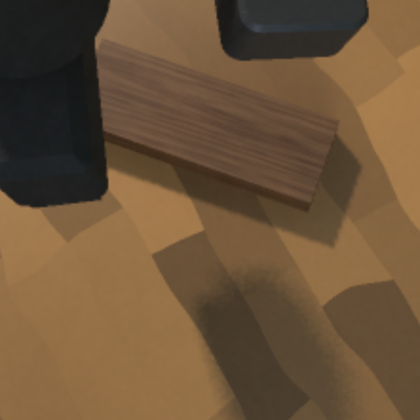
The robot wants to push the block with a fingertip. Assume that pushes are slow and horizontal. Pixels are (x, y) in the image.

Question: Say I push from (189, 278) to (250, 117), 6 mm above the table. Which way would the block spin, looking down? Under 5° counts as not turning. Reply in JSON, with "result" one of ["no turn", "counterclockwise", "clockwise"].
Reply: {"result": "counterclockwise"}
